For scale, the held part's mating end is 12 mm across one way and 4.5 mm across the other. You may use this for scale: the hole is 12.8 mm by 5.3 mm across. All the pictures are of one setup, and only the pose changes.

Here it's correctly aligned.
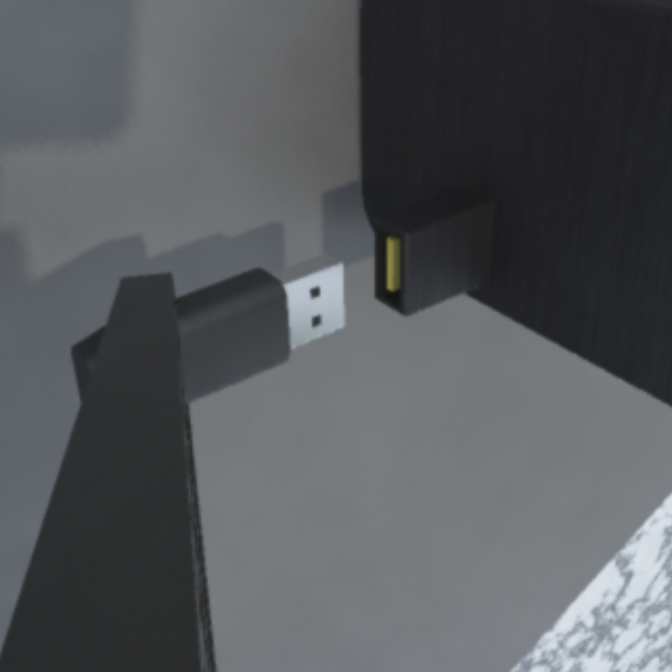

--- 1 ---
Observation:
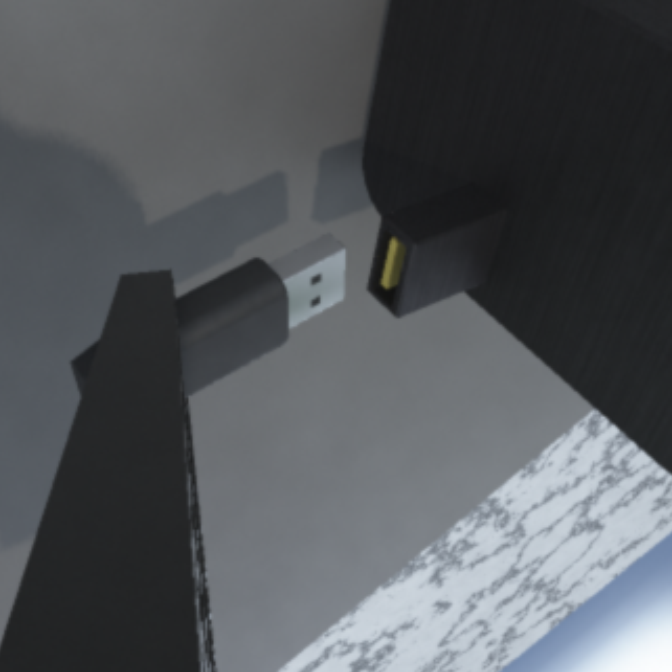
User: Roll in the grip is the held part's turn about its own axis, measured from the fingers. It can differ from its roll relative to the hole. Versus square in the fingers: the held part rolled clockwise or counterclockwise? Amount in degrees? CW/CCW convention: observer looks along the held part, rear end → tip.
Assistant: 17° clockwise
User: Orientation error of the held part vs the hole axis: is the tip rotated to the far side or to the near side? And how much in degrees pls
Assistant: 7° to the near side
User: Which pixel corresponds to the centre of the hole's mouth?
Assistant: (388, 268)
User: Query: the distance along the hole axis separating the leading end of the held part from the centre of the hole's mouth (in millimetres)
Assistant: 6.7

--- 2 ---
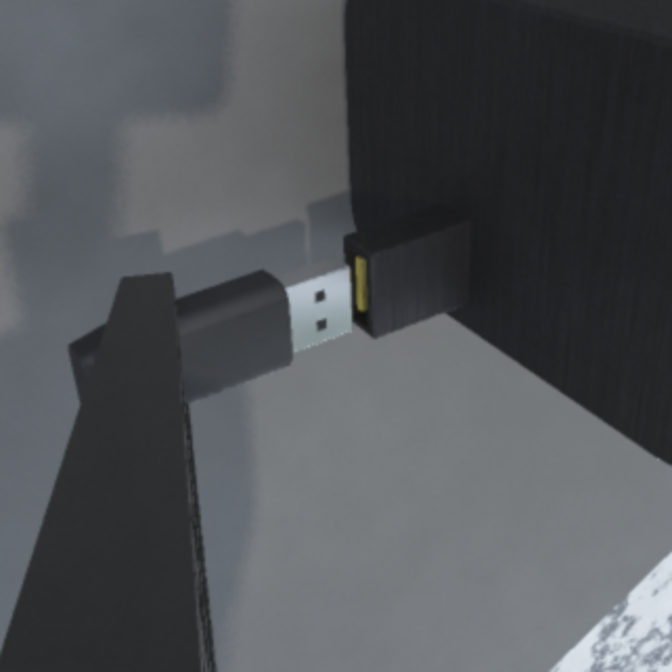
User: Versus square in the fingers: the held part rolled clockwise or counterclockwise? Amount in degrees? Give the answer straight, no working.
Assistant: 0°
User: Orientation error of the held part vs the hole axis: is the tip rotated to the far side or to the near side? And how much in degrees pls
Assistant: 0°
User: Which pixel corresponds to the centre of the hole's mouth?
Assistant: (357, 288)
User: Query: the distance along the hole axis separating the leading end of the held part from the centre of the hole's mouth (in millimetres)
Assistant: 2.6

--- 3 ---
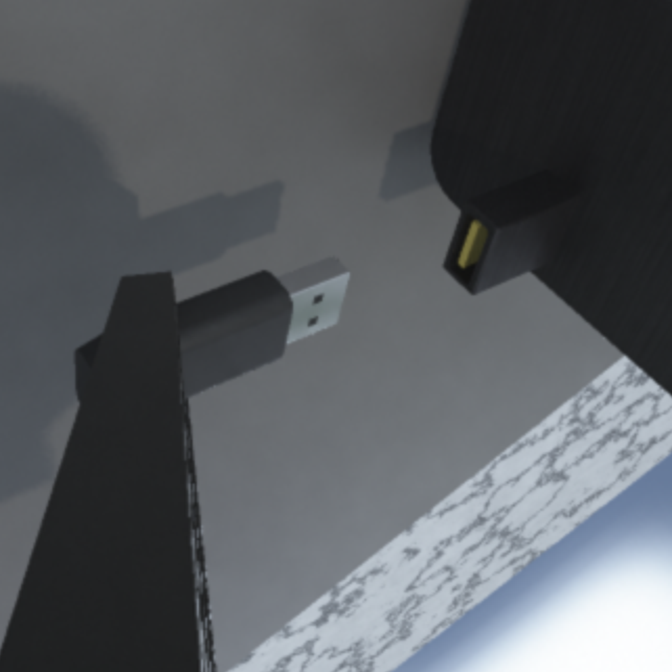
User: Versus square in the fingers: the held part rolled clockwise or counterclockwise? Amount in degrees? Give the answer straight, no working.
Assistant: 19° clockwise
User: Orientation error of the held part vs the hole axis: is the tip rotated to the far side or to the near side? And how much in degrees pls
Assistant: 0°
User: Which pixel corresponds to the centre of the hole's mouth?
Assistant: (468, 249)
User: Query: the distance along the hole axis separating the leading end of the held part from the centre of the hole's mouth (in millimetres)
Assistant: 25.6
